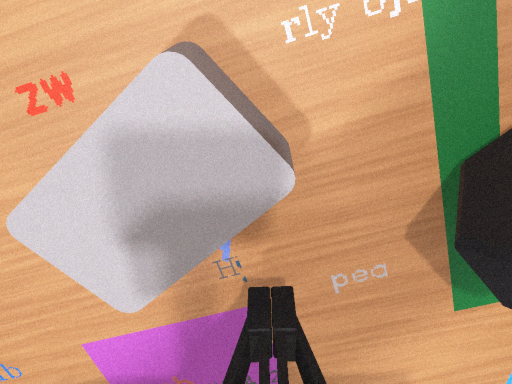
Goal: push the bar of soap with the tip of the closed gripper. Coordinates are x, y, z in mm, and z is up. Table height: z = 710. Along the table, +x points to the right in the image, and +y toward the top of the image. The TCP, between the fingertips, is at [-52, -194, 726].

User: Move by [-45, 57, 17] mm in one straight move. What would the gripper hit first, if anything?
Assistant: The bar of soap
